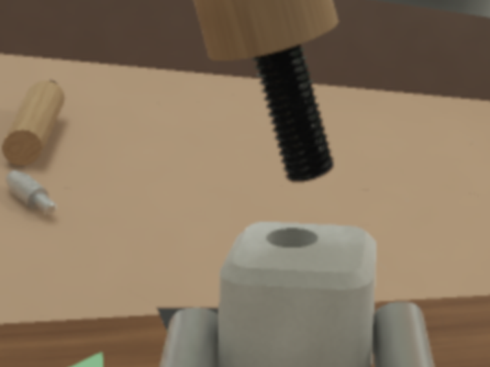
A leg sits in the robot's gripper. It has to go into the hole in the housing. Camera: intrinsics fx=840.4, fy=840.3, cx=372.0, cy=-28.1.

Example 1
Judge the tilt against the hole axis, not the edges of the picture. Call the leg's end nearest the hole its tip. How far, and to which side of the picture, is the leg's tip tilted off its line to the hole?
16.3° to the right
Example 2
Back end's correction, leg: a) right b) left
a
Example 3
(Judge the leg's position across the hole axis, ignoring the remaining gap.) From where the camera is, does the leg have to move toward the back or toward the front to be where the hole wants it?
back
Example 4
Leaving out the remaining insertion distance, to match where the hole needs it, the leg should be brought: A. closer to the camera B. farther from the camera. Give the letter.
B
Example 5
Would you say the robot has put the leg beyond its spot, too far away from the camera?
No
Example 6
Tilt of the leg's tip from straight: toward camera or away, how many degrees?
Away, 3.5°
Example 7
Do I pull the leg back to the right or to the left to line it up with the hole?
left
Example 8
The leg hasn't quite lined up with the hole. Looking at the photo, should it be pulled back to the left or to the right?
It should be pulled back to the left.
